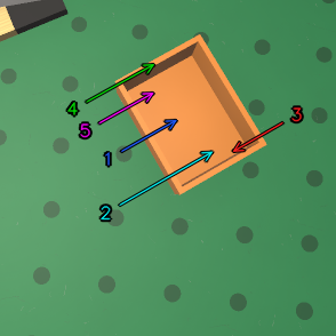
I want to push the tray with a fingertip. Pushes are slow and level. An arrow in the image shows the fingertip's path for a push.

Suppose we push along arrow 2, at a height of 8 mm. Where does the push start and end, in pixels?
From [119, 205] to [211, 152]

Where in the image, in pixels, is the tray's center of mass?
[186, 117]

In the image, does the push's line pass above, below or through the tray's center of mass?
Below it

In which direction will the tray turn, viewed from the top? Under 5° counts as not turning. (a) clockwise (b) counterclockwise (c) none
b
